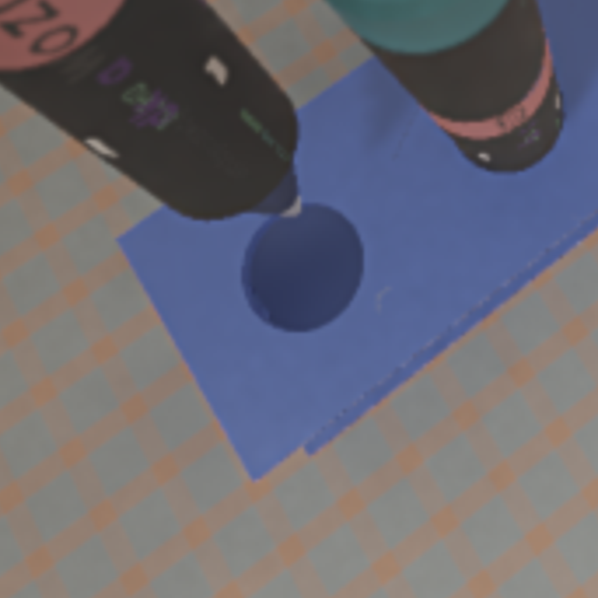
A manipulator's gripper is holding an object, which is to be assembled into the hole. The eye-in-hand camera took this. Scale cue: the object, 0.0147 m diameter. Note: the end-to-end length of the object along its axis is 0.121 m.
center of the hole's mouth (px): [303, 266]
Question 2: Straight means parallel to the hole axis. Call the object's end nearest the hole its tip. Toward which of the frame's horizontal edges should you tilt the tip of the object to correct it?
Toward the top edge
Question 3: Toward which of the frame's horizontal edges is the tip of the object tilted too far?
Toward the bottom edge
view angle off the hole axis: 12.9°
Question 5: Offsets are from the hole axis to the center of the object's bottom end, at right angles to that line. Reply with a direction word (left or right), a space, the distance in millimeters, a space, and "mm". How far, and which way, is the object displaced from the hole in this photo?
right 2.7 mm
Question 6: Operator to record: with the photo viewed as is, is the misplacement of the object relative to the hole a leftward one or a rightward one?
Rightward
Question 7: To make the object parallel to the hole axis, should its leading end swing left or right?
left
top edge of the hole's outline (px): [309, 202]
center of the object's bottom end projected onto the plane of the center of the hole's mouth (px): [329, 220]
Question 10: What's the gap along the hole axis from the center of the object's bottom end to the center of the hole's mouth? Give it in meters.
Can't tell exactly from nearly end-on: probably 0.0040 to 0.0230 m. A look from the side would settle it.
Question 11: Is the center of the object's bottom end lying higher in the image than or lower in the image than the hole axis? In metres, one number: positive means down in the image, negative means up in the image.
-0.0054
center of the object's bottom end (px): [294, 209]
